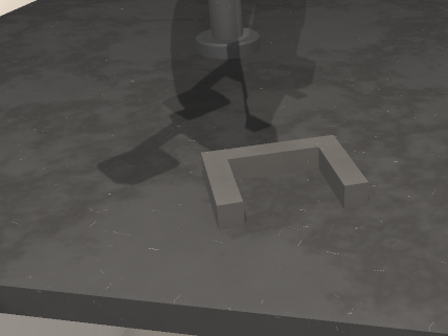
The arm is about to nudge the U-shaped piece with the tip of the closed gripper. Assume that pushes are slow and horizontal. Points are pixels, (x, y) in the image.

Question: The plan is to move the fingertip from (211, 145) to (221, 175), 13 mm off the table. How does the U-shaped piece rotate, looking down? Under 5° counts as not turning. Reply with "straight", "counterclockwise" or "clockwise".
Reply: counterclockwise
